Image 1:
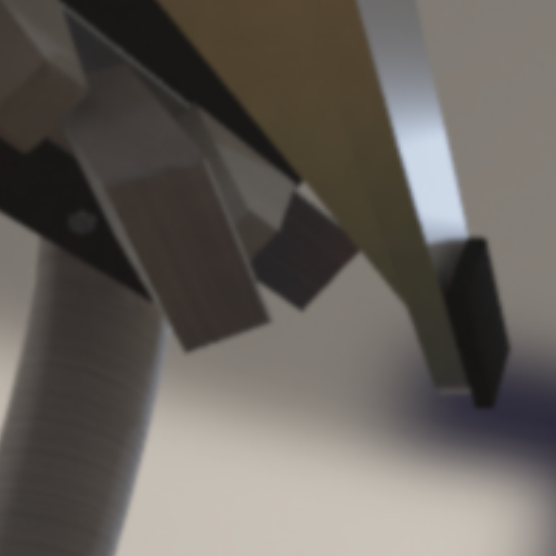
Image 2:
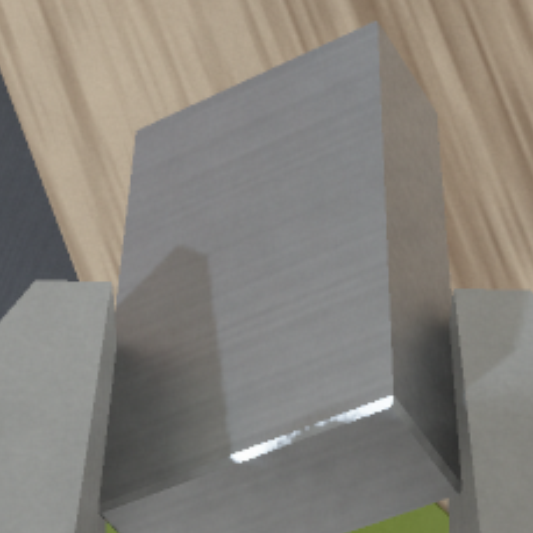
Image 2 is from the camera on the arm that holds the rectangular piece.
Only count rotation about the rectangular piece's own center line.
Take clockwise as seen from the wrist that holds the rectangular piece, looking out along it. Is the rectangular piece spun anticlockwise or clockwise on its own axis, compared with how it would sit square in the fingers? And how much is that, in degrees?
30.5° anticlockwise
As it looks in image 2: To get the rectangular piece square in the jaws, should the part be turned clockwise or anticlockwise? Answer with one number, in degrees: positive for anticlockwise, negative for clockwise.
-30.5
